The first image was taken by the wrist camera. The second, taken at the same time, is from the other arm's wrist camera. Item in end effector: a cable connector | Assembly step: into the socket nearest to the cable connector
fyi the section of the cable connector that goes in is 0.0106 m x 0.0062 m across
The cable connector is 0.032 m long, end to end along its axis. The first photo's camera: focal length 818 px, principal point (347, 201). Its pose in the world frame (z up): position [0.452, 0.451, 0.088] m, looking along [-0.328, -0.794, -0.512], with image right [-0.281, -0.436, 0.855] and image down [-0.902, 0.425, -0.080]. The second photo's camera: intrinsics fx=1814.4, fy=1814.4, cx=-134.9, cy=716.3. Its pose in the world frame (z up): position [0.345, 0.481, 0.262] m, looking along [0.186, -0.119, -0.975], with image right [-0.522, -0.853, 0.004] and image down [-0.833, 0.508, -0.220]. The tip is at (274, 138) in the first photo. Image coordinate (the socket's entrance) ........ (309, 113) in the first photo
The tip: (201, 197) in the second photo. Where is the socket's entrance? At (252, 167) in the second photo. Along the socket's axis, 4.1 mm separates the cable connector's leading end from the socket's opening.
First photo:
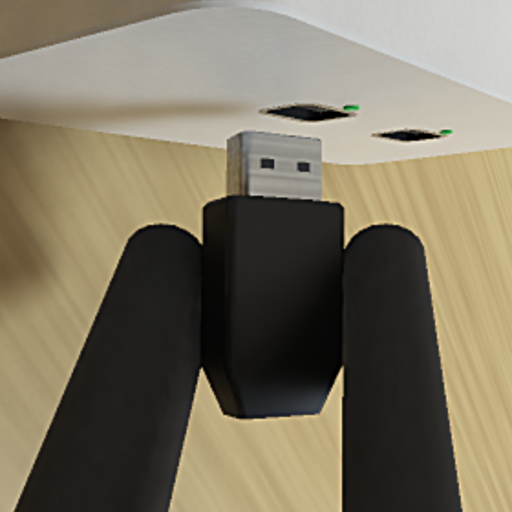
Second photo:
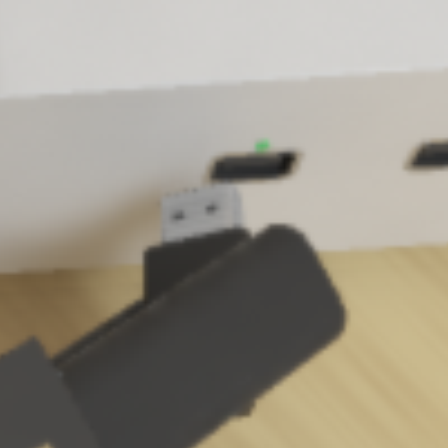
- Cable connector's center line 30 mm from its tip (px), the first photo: (271, 394)
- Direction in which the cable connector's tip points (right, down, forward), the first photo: [0.00, -0.99, 0.13]
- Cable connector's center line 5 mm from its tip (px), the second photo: (202, 230)
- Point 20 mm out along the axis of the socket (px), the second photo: (270, 298)
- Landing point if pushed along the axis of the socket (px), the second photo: (197, 171)
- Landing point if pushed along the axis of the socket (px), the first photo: (273, 105)
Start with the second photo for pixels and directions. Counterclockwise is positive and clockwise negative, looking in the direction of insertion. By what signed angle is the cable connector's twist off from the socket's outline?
+29°
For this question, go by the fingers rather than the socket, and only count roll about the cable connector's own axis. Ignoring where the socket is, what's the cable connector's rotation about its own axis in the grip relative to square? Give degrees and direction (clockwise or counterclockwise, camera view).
30° clockwise
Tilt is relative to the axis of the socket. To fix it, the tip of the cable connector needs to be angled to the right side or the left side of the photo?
It needs to be angled to the left side.
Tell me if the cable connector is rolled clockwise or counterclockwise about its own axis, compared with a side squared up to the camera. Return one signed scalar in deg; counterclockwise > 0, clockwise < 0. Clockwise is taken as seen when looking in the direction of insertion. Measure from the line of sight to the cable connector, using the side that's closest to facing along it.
+17
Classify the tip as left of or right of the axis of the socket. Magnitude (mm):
Left, 7.5 mm
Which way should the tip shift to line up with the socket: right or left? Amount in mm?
Right, 7.5 mm
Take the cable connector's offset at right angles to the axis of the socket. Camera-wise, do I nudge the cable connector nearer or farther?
farther
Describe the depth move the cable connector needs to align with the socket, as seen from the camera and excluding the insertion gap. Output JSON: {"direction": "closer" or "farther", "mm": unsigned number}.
{"direction": "farther", "mm": 2.0}
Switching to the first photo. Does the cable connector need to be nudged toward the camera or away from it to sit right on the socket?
Away from it
